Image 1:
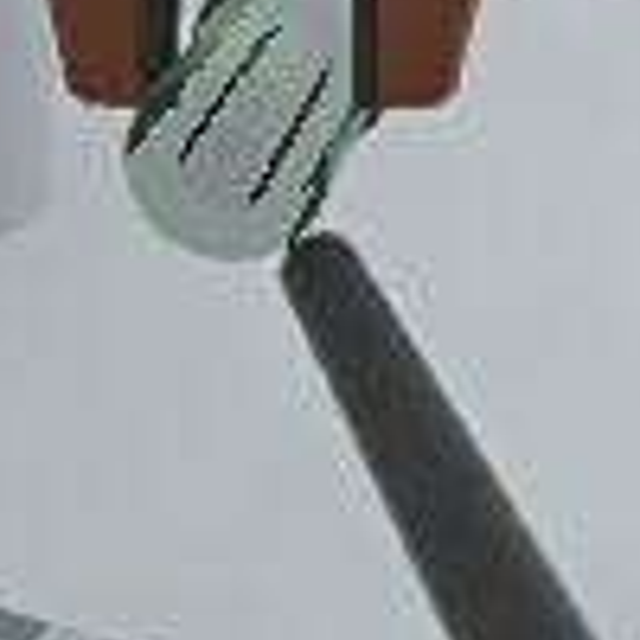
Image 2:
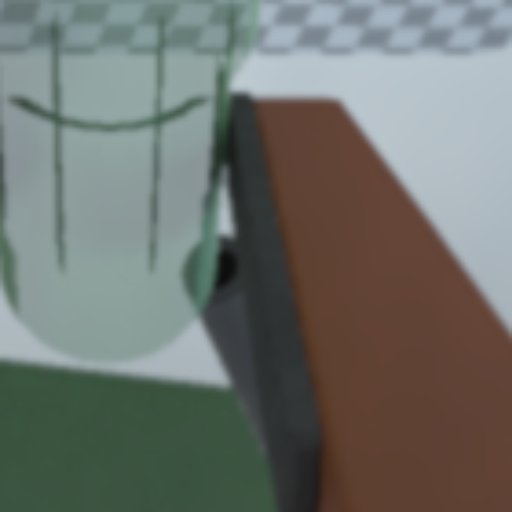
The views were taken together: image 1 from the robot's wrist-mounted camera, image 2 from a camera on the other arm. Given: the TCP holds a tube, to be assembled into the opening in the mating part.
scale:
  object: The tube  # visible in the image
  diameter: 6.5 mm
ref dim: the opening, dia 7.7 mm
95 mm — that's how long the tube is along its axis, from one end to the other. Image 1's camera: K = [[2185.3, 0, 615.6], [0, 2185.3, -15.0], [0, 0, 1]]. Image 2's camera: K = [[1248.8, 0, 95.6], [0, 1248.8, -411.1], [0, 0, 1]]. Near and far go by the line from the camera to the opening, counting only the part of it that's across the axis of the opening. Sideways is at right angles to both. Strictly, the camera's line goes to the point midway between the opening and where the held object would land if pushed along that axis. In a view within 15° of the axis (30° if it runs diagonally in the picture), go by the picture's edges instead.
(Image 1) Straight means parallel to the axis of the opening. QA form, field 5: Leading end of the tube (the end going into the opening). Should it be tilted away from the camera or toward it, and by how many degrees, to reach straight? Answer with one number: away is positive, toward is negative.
-16°
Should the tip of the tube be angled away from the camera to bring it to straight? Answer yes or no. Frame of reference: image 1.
no
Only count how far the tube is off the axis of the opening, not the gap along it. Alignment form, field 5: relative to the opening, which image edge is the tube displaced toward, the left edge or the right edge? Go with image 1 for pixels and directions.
Right edge
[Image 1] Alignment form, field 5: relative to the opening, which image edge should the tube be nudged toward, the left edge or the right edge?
Left edge
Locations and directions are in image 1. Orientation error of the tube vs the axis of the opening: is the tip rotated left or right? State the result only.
Left
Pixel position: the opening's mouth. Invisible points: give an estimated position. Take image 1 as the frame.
[225, 167]
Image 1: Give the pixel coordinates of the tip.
[321, 271]
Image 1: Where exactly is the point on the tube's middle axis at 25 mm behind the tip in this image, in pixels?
[376, 374]
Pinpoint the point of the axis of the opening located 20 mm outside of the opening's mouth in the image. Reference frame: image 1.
[162, 267]
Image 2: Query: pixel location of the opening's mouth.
[106, 253]
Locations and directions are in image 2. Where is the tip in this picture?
[217, 268]
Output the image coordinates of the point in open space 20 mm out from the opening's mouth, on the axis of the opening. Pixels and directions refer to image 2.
[105, 387]
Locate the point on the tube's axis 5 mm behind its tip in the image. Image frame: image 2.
[234, 305]
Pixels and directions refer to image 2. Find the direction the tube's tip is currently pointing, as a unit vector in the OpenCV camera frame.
[-0.34, -0.86, -0.37]
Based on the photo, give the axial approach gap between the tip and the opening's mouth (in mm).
10.0
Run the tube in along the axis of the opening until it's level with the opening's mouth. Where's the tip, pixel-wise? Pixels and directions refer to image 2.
[223, 197]
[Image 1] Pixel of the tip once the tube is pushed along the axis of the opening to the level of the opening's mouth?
[343, 221]
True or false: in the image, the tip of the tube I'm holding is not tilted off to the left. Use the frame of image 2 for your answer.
False
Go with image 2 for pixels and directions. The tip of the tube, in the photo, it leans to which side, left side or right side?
left
